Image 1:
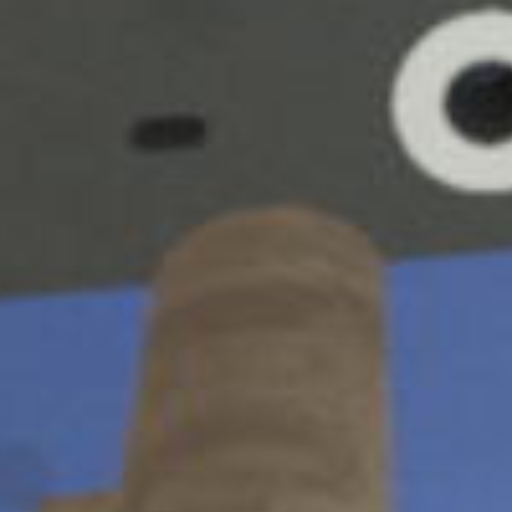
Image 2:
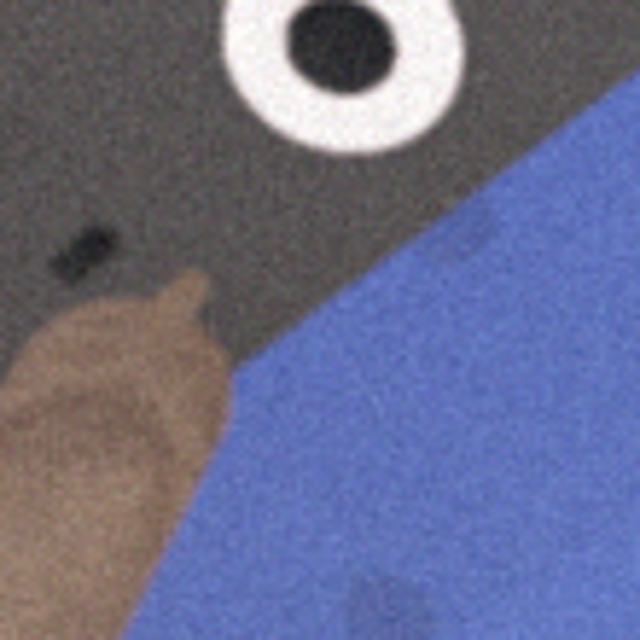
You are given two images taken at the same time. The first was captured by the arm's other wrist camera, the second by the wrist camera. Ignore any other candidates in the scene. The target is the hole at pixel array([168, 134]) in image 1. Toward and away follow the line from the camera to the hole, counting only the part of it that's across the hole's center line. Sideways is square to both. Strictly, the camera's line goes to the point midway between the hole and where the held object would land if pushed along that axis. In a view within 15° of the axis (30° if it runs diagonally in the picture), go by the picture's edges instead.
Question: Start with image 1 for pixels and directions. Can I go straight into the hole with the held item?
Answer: No. Swing the held item's tail end 2.3° right, pivoting on its tip. Twist it 3.7° clockwise, as seen from its tail end. Move the held item 7 mm left and 3 mm to the near side. Then push it straight in.
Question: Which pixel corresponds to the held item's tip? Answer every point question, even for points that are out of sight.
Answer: [273, 217]
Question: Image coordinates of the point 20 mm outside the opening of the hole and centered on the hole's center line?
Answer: [156, 273]
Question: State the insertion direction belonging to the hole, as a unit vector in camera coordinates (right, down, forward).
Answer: [0.02, -0.29, 0.96]
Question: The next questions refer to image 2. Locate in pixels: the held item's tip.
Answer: [178, 296]
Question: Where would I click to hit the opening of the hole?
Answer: [84, 257]
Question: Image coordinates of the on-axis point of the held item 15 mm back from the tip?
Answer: [85, 457]
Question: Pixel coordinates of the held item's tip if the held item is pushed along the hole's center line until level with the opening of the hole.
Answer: [207, 243]
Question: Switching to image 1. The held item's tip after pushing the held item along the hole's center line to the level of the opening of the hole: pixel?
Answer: [273, 178]
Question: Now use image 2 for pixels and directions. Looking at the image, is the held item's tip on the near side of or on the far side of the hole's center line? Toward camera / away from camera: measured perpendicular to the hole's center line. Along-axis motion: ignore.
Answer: near side
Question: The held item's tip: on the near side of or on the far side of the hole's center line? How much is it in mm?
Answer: 5 mm to the near side
